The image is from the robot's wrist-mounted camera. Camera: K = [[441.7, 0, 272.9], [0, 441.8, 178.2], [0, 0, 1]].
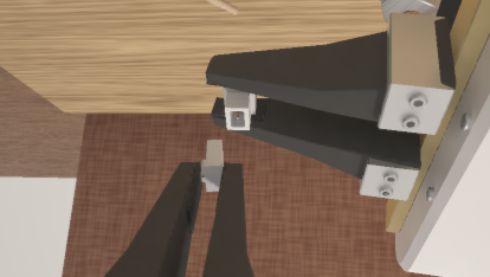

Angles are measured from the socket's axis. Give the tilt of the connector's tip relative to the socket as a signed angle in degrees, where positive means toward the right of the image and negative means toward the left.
-3.6°

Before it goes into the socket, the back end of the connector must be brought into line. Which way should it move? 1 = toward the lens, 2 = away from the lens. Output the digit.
2

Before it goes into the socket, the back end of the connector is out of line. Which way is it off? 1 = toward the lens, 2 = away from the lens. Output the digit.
1

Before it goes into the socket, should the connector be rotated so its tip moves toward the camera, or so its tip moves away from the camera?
It should be rotated so its tip moves toward the camera.

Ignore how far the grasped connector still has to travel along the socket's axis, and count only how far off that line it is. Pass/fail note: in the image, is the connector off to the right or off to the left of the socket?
Off to the left
